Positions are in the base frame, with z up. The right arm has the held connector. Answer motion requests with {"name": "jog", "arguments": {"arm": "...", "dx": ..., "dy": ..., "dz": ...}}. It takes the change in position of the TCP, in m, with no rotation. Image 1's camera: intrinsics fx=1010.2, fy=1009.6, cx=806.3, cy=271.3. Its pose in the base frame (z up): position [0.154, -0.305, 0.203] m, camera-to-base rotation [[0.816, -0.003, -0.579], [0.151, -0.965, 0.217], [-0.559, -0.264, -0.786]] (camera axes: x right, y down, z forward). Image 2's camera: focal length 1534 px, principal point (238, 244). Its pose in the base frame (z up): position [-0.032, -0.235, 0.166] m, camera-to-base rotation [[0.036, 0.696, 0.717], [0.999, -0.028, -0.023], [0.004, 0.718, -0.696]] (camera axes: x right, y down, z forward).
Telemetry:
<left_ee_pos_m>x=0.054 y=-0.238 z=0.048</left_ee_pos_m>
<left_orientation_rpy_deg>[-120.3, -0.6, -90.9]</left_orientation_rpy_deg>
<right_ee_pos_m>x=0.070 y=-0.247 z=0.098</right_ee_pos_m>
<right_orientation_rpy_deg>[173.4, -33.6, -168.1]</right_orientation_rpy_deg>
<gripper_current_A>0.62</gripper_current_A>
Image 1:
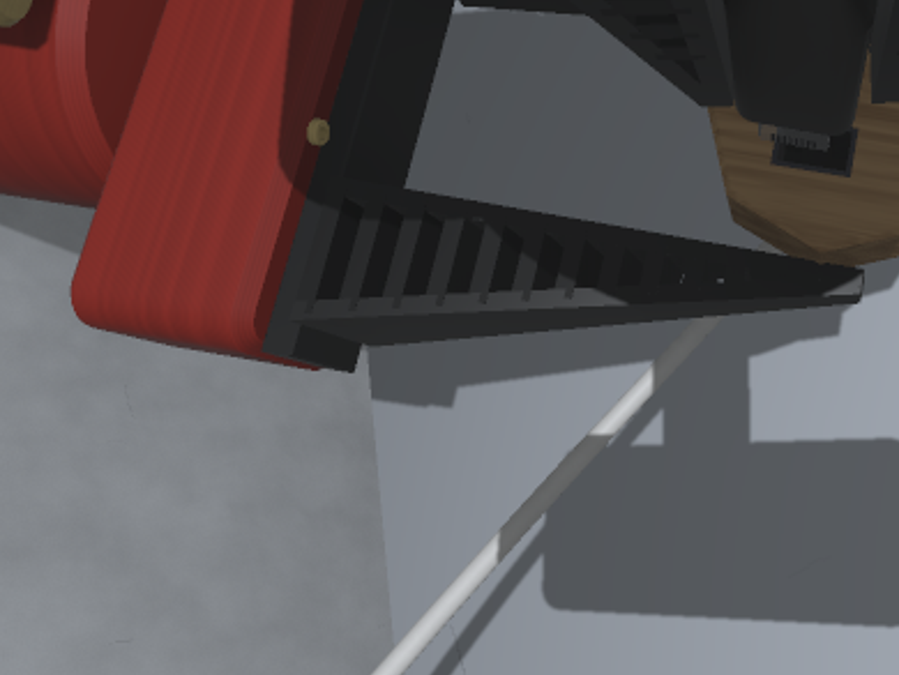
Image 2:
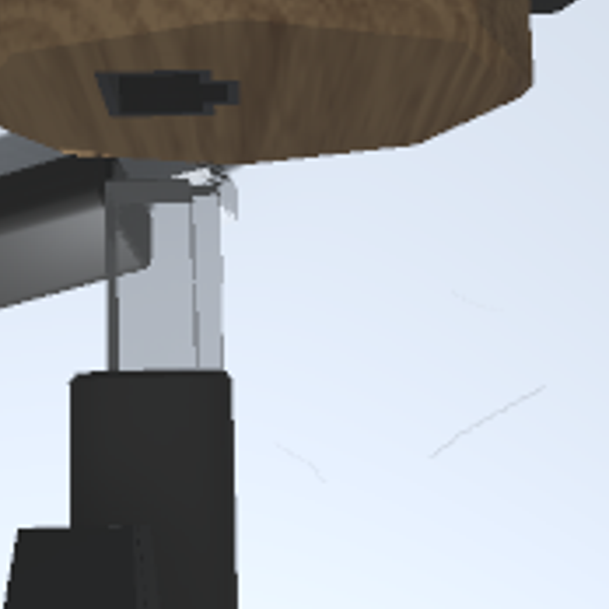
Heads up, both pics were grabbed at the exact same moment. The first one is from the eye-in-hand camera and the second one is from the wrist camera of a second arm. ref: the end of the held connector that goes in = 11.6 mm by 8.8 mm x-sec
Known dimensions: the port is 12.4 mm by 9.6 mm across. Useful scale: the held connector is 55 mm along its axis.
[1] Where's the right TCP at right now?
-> x=0.070 y=-0.247 z=0.098
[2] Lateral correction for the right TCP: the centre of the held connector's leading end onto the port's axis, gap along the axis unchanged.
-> {"name": "jog", "arguments": {"arm": "right", "dx": 0.003, "dy": 0.000, "dz": -0.002}}
